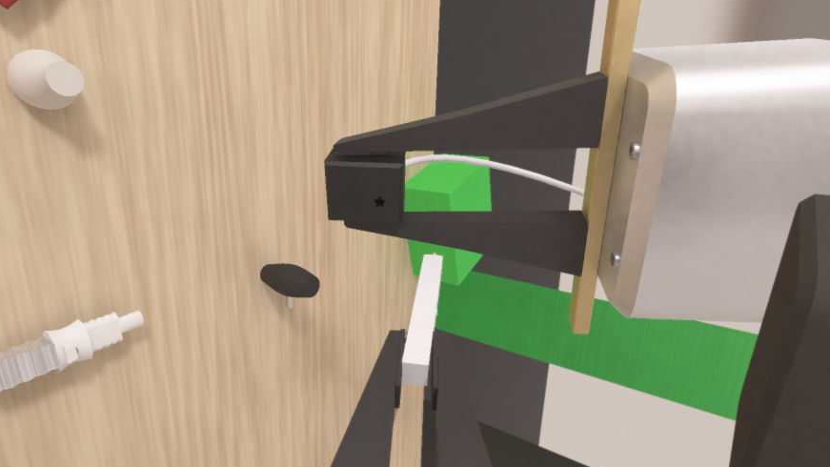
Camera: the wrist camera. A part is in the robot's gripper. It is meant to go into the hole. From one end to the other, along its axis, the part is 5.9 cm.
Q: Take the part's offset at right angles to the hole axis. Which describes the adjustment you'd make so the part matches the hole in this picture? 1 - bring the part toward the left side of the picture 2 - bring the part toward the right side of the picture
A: 1
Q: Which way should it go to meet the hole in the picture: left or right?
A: Left
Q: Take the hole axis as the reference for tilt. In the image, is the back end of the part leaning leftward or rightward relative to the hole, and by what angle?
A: Leftward, 5°
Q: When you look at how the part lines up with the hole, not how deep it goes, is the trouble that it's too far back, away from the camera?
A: Yes
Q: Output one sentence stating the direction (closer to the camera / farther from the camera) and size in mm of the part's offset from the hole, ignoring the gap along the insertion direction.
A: The part is 18.6 mm farther from the camera.
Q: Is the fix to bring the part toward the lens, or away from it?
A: Toward the lens, 18.6 mm.
